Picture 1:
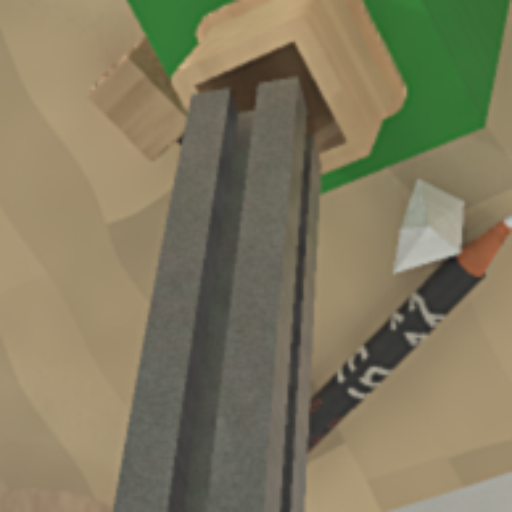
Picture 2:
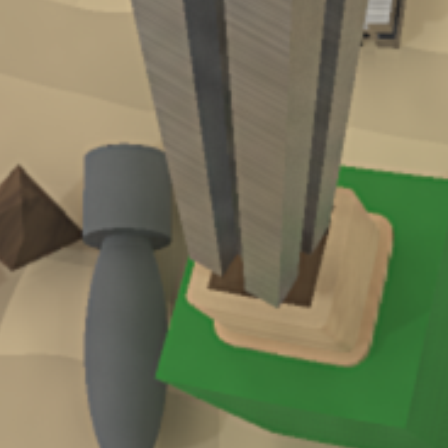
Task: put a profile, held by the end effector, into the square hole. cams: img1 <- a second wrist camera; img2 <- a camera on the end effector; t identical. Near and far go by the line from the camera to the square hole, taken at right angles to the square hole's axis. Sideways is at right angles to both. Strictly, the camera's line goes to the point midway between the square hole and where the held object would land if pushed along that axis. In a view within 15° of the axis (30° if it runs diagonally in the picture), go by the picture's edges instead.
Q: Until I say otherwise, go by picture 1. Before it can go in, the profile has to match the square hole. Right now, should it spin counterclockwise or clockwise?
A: counterclockwise
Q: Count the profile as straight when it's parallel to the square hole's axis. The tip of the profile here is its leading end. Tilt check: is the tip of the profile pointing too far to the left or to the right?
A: left
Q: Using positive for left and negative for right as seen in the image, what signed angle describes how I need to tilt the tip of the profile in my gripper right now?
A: -14°
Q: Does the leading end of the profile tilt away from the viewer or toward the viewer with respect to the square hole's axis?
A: toward
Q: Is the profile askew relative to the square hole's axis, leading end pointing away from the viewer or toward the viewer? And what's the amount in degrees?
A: 7 degrees toward
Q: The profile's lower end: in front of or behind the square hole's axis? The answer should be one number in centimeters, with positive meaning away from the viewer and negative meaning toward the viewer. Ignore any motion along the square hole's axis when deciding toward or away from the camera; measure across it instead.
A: 0.06
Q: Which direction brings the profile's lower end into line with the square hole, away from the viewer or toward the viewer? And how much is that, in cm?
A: 0.06 cm toward
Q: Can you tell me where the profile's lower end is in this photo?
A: (257, 130)
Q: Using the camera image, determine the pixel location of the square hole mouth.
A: (270, 113)
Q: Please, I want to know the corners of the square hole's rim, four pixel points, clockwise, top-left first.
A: (194, 85), (294, 40), (347, 142), (248, 183)
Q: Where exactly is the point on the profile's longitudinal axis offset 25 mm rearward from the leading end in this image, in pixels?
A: (243, 244)
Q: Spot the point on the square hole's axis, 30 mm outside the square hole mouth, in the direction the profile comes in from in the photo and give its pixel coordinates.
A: (217, 201)
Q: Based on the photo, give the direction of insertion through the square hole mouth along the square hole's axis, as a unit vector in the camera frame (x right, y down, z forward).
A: [0.14, -0.33, 0.93]
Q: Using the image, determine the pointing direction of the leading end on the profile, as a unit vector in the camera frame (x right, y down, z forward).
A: [-0.01, -0.53, 0.85]
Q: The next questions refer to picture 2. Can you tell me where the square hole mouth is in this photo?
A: (270, 247)
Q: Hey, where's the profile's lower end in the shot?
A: (260, 242)
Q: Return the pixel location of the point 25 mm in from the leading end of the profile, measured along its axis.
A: (259, 196)
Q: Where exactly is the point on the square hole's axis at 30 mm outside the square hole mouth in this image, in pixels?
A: (212, 189)
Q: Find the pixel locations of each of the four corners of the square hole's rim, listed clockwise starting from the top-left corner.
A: (233, 189), (334, 205), (310, 308), (206, 288)
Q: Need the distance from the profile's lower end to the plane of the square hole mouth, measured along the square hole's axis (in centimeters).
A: 0.56
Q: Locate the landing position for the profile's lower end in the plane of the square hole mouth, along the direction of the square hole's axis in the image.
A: (269, 251)
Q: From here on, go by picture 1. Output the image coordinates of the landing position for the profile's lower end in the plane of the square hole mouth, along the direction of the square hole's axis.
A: (266, 115)
